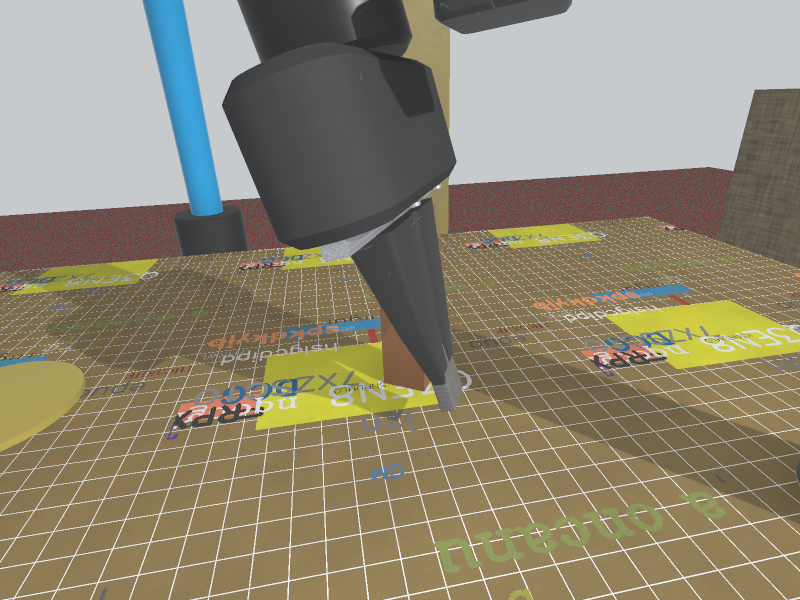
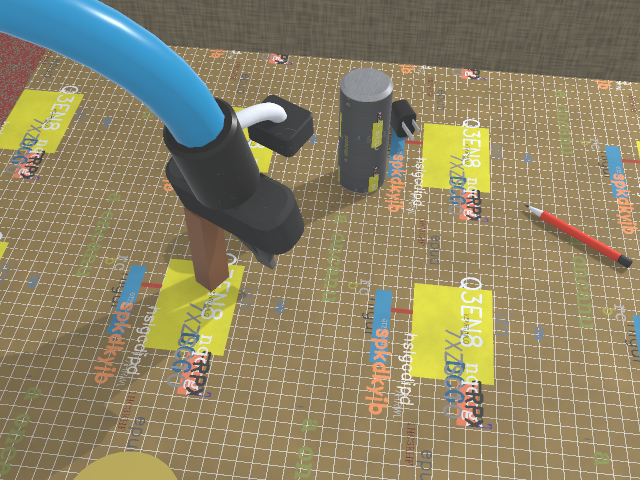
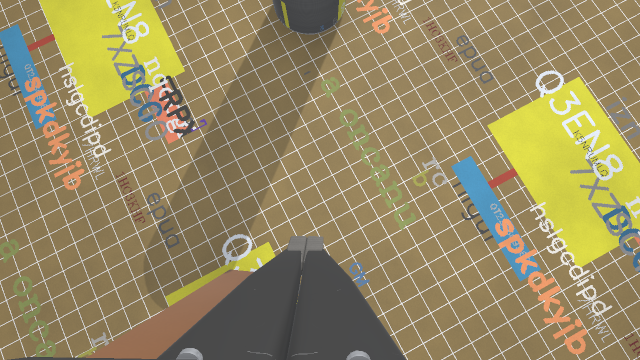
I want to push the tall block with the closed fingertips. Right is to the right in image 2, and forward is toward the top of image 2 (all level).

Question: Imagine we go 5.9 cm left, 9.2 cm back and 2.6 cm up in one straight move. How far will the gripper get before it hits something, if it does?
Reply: All the way
